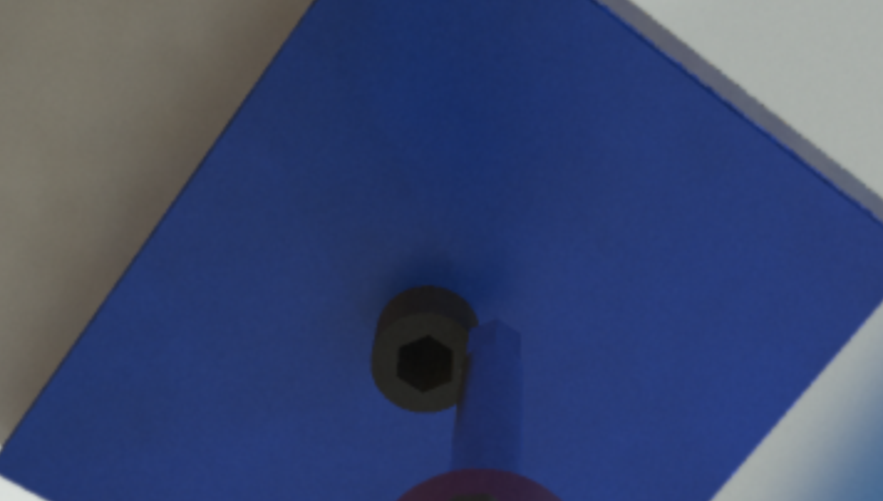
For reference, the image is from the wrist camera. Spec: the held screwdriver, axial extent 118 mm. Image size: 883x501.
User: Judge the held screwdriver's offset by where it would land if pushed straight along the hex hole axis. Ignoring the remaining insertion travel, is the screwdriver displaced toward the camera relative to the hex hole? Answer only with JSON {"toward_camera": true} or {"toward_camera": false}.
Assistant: {"toward_camera": true}
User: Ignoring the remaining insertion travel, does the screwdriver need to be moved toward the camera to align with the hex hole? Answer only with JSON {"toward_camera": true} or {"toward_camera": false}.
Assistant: {"toward_camera": false}
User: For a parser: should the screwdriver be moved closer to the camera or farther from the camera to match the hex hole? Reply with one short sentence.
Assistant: It should be moved farther from the camera.
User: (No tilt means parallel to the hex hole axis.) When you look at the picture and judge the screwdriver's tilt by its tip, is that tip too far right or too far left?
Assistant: The tip is too far right.
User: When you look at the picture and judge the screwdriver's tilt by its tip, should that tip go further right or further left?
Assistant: The tip should go further left.
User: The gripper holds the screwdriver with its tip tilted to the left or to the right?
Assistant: The tip is tilted to the right.
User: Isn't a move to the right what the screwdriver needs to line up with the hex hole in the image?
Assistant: No
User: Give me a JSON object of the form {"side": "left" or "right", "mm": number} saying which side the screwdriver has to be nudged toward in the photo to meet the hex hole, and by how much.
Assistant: {"side": "left", "mm": 9.9}
